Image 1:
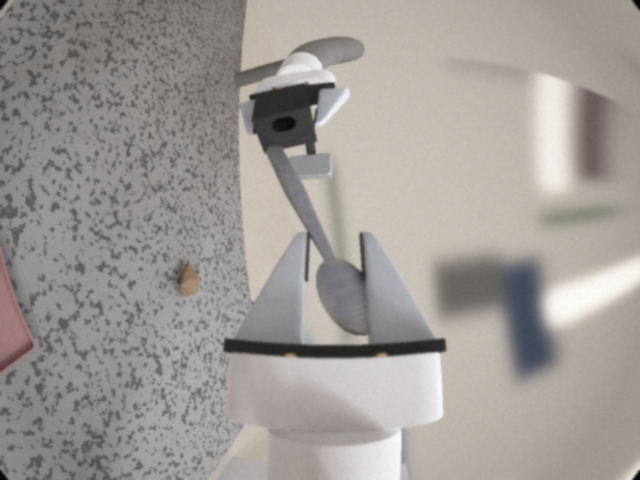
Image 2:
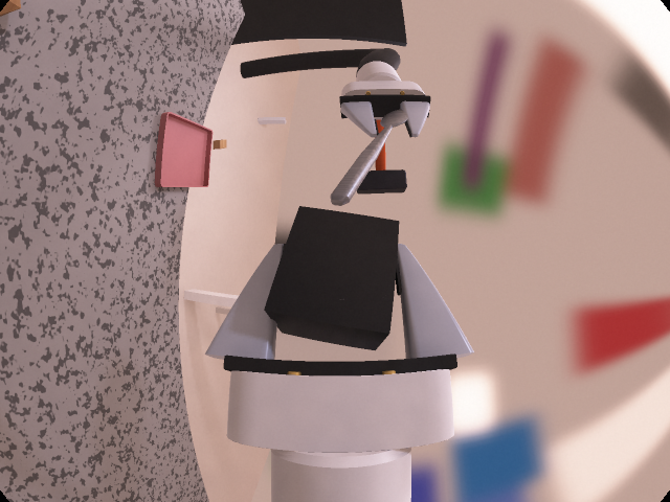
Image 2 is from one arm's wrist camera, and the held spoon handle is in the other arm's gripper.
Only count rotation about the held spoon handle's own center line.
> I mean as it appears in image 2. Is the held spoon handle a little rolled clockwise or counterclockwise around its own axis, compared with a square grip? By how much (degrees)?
counterclockwise, 16 degrees
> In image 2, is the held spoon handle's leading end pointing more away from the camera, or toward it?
toward
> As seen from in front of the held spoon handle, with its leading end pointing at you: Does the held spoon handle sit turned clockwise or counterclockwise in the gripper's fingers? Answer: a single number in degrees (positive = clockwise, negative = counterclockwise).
-16
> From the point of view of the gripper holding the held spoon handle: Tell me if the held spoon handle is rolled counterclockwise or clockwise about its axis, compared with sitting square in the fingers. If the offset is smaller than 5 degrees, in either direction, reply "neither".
clockwise
